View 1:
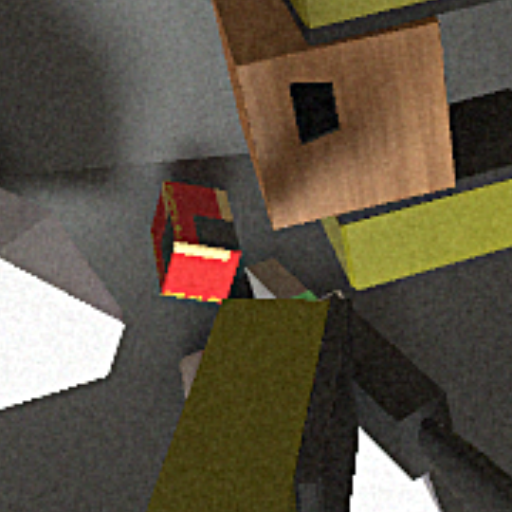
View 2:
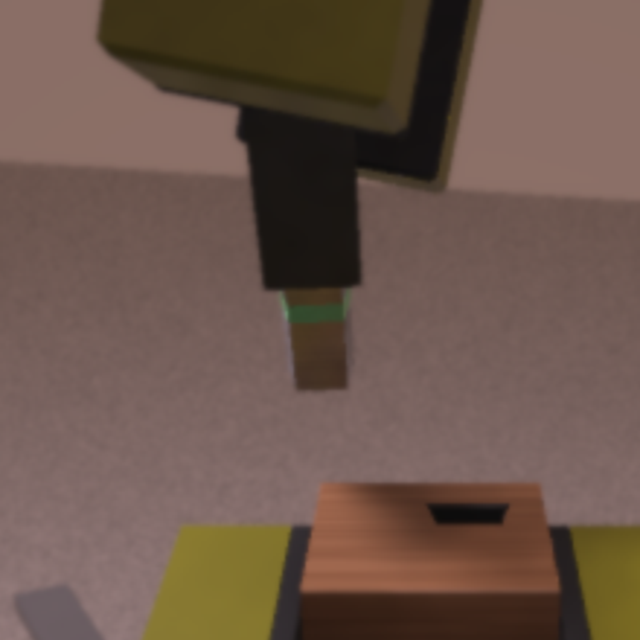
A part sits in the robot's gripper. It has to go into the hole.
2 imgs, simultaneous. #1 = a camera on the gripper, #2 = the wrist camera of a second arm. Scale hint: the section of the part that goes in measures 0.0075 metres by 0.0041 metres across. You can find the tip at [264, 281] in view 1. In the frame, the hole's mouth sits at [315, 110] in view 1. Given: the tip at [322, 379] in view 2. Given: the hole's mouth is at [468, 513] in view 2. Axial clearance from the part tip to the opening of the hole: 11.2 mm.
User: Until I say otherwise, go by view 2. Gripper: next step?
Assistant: Swing the part's rear end 20° away from the camera, pivoting on its tip. Twist it 4° clockwise, as seen from its rear end. Shift the part 16.0 mm right and 12.3 mm towards the camera. Then guide it straight in.

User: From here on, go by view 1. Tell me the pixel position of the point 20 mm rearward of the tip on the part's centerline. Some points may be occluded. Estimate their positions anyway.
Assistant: [346, 358]

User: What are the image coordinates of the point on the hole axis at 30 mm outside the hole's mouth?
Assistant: [367, 240]

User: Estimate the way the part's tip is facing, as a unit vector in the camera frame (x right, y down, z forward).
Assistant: [-0.59, -0.52, 0.62]

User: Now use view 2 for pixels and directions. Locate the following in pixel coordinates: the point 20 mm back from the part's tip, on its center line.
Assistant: [308, 222]

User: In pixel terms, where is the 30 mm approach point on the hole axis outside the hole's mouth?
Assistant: [473, 232]

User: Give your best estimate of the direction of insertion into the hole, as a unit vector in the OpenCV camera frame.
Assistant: [0.00, 0.87, 0.49]

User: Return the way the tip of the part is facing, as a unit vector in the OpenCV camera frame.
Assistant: [0.00, 0.65, 0.76]

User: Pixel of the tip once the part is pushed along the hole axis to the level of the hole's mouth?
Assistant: [326, 471]

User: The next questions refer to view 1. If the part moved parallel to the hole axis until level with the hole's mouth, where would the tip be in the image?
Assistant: [251, 233]
